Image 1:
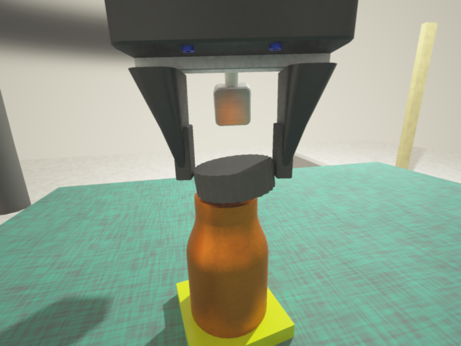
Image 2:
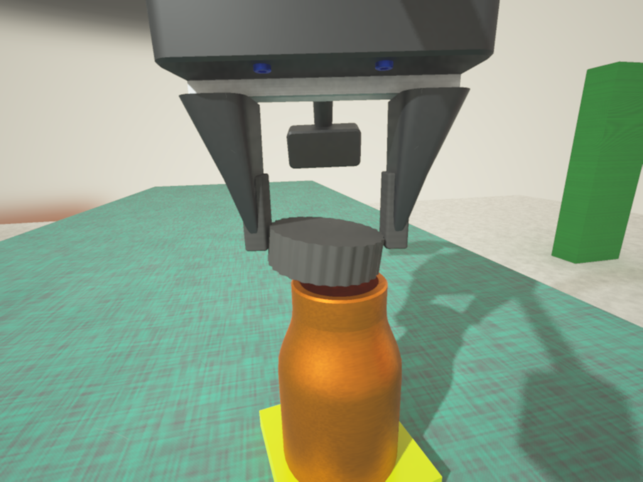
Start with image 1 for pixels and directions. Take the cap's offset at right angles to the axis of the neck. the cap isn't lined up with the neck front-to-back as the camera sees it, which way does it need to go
back, away from the camera
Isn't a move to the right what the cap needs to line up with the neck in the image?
No
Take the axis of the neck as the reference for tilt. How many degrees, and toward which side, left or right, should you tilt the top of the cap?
7 degrees, right
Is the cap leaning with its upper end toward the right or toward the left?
Its upper end is leaning toward the left.
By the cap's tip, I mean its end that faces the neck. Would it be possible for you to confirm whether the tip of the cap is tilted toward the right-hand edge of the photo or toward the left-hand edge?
It is tilted toward the right-hand edge.
